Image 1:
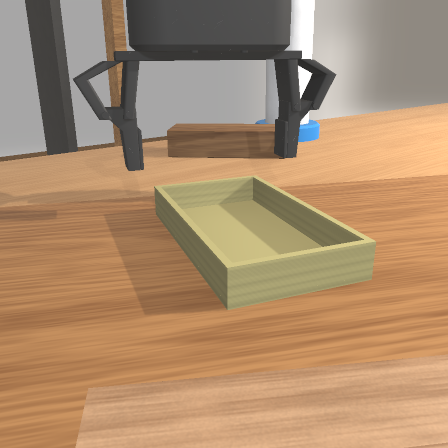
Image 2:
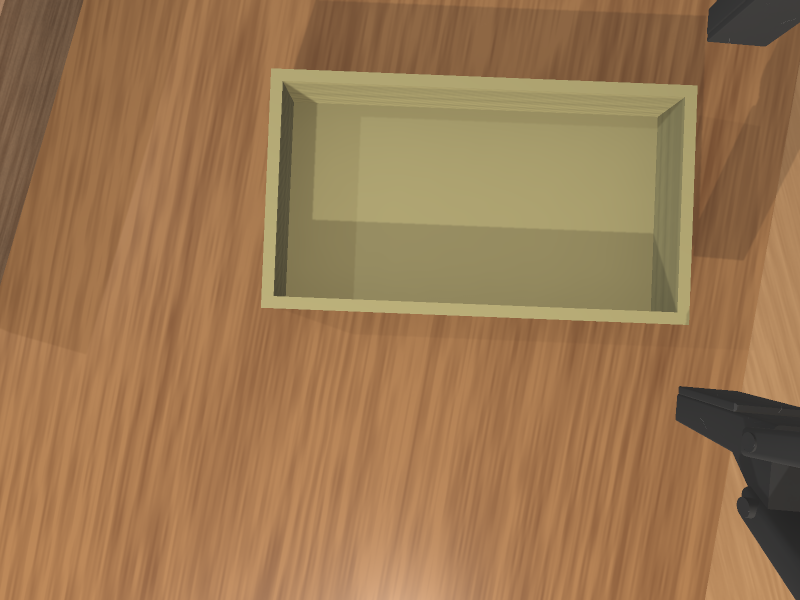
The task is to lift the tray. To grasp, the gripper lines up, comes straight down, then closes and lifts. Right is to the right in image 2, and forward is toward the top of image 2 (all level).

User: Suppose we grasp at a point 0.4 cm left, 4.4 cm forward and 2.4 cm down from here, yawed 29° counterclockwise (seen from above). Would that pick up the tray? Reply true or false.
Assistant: false
